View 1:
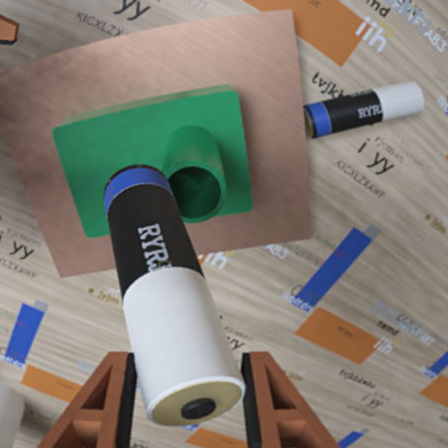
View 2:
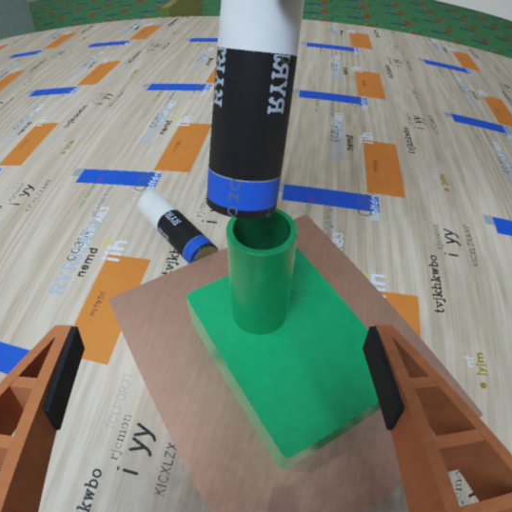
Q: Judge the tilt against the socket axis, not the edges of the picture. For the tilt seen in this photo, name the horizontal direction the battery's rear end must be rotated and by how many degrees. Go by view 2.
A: Left, 7°

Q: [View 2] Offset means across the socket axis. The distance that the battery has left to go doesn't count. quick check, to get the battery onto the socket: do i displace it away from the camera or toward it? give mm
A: away from the camera, 19.0 mm

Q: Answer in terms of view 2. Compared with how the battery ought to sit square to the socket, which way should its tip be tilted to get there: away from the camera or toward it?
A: Away from the camera

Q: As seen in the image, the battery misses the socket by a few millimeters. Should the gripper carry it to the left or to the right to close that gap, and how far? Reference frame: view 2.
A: To the right, 6.1 mm
